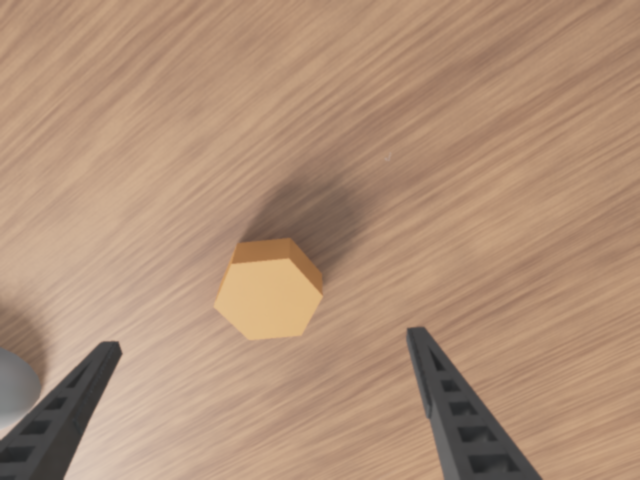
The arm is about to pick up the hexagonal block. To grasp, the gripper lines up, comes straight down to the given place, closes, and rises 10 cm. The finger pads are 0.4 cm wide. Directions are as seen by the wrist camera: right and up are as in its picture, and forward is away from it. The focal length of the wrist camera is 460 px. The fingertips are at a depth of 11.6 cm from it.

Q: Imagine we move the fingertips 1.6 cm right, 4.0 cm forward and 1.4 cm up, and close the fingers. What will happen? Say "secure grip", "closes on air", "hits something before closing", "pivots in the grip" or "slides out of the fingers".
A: closes on air
